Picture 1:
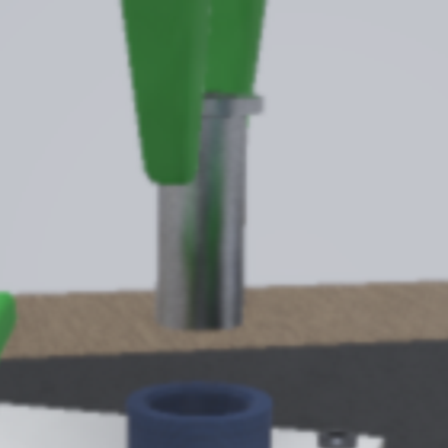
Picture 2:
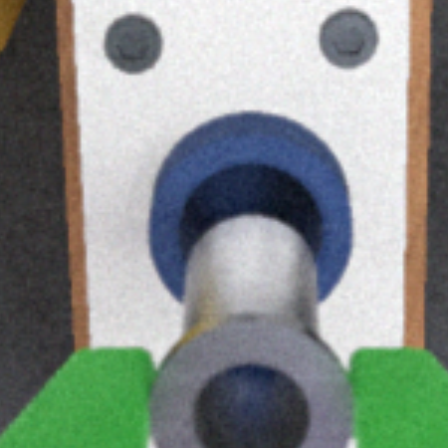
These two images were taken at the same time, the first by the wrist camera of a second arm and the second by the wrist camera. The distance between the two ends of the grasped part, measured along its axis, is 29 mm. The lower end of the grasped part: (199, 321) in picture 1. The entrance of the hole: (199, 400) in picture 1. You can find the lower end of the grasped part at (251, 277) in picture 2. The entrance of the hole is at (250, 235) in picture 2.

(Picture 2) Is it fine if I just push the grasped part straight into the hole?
Yes. It's lined up and straight, so guide it straight in.
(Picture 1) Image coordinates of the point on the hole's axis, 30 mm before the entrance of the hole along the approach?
(202, 174)
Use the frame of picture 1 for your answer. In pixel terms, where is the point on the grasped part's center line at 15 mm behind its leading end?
(201, 207)
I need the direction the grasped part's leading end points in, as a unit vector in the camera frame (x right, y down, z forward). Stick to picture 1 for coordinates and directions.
[-0.03, 0.98, 0.20]
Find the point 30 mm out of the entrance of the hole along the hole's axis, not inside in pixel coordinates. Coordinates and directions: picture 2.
(250, 363)
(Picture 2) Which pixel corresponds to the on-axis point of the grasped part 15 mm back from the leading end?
(251, 343)
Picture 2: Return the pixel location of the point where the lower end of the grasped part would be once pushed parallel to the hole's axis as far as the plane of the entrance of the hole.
(251, 236)
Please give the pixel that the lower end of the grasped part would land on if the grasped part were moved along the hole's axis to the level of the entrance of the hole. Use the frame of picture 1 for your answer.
(198, 400)
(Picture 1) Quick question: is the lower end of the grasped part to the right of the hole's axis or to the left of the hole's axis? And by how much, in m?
left, 0.0001 m
